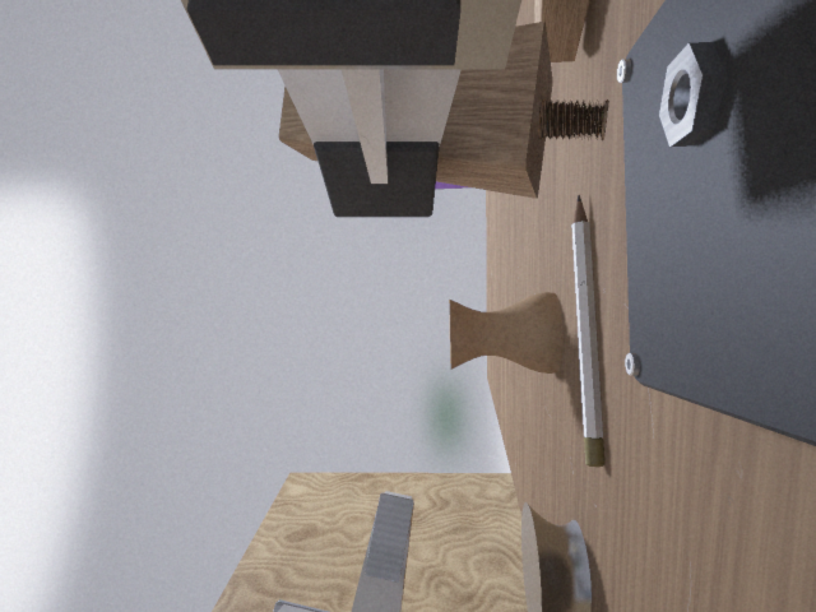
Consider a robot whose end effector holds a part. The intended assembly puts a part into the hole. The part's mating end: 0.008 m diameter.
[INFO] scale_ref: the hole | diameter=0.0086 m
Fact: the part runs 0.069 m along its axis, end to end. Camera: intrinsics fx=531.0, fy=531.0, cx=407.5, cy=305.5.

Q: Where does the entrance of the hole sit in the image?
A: (678, 97)
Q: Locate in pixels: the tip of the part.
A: (606, 120)
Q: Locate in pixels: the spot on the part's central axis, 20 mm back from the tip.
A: (506, 119)
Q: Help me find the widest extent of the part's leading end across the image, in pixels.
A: 41
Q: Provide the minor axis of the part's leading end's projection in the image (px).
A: 1
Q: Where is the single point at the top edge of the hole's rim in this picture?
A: (681, 73)
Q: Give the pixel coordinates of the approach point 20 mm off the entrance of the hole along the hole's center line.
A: (574, 102)
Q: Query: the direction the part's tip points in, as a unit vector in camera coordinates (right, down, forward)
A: [0.94, 0.12, -0.32]
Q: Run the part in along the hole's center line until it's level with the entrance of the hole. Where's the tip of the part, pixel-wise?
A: (678, 117)
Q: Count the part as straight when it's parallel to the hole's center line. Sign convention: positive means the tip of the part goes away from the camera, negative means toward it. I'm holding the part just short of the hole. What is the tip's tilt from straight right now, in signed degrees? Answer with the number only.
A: -17
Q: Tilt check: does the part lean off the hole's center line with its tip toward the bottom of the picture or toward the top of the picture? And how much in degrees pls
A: 3 degrees down
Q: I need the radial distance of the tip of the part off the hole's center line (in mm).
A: 4
